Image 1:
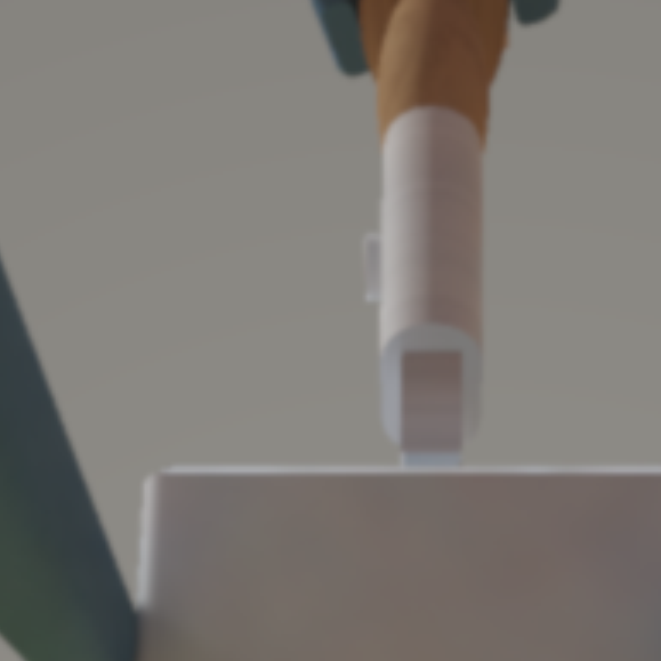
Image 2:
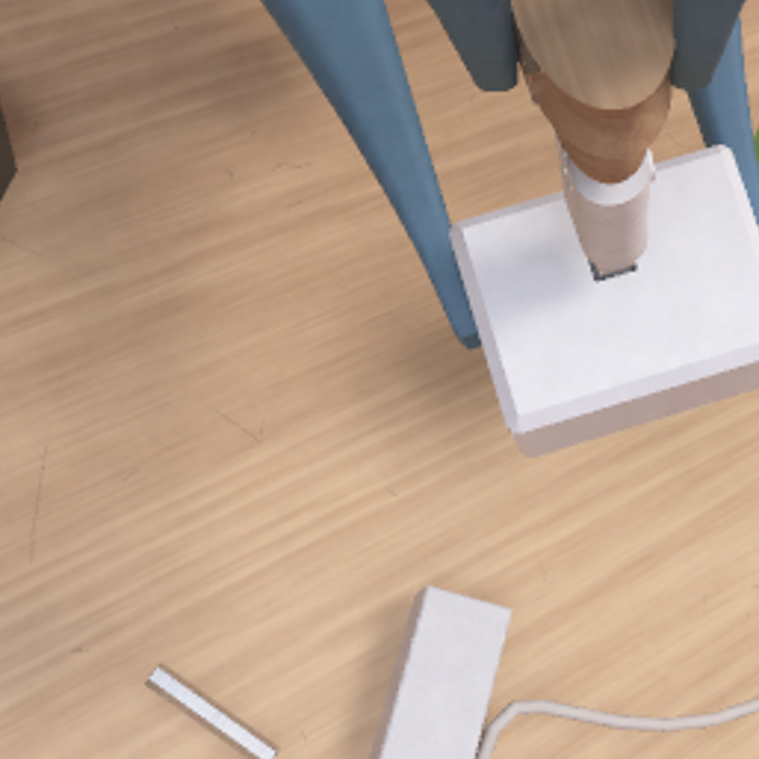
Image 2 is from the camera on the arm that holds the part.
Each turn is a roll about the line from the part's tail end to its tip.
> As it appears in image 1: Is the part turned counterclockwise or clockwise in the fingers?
Clockwise
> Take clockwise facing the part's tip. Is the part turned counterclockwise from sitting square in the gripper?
No
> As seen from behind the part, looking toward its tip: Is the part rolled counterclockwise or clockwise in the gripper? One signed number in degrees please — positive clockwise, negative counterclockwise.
-18
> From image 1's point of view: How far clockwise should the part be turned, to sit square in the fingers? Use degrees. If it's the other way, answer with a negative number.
-18
